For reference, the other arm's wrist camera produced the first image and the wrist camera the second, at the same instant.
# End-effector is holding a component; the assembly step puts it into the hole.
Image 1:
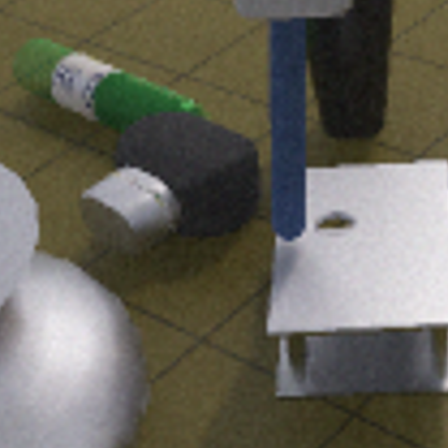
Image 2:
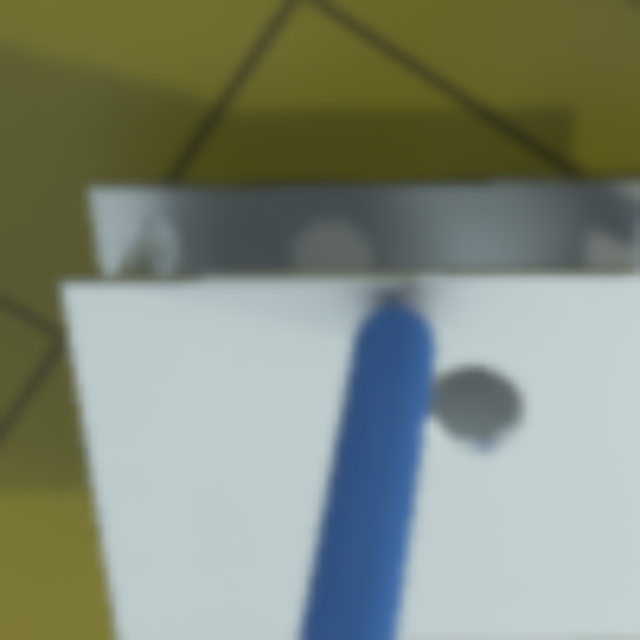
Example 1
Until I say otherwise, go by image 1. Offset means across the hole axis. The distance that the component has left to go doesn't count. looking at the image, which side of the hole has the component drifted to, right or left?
left

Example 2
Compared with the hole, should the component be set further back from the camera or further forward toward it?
Further back

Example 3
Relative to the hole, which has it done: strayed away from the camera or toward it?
toward

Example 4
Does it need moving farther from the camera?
Yes.

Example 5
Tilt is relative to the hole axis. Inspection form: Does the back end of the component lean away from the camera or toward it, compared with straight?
The back end leans 4° toward the camera.

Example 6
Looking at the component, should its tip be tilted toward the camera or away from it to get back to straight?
toward

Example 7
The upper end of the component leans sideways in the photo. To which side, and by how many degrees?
Right, 5°

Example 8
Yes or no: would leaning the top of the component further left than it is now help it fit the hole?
yes

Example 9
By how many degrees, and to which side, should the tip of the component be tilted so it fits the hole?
5° to the right
